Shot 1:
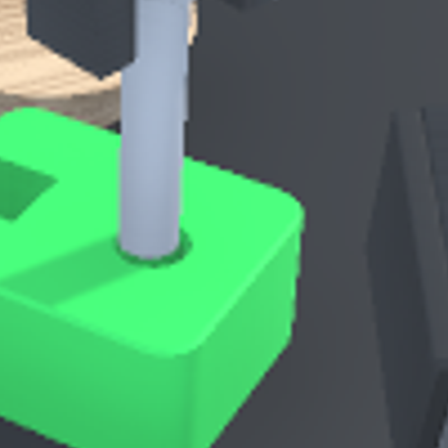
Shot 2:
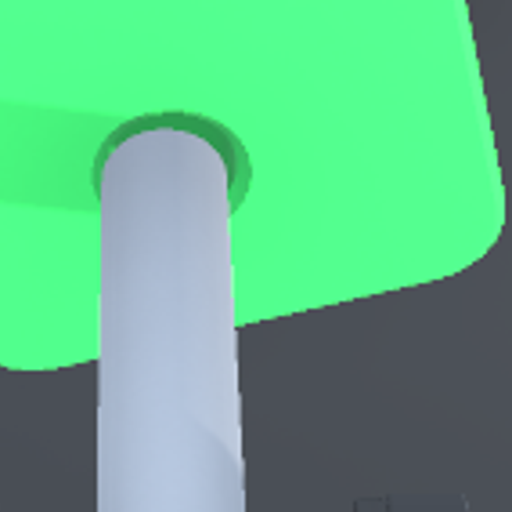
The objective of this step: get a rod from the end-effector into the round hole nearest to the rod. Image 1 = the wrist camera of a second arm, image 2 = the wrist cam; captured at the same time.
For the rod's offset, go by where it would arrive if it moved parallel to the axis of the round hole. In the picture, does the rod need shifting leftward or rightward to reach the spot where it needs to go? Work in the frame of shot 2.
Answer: It needs shifting rightward.
